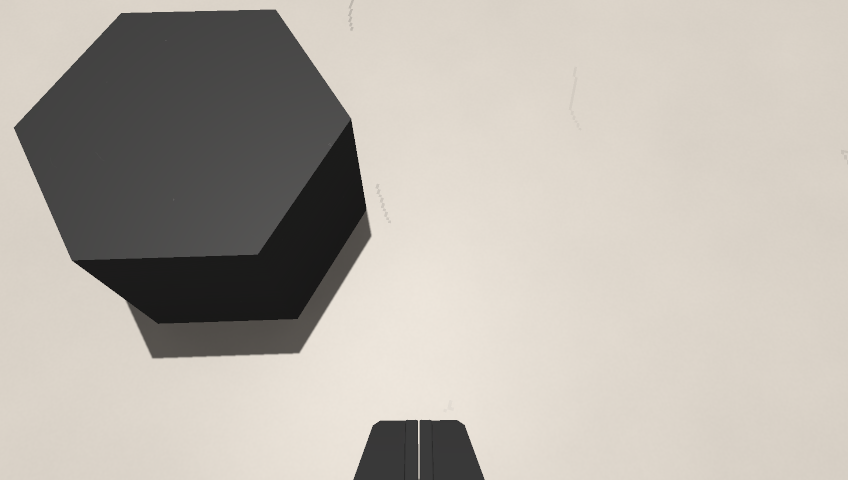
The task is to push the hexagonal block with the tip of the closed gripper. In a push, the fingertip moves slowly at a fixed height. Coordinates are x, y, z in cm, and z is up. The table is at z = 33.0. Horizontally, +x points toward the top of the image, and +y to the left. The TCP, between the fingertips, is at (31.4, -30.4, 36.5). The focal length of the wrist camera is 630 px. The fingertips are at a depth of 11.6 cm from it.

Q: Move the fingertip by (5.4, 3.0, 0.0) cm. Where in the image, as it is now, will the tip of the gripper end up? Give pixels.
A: (284, 173)

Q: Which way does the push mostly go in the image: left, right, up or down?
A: up

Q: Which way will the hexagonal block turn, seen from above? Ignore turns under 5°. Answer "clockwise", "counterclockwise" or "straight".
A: counterclockwise

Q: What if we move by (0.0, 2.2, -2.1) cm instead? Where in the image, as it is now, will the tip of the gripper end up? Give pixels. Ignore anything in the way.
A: (318, 441)

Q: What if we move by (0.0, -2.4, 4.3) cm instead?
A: (615, 385)
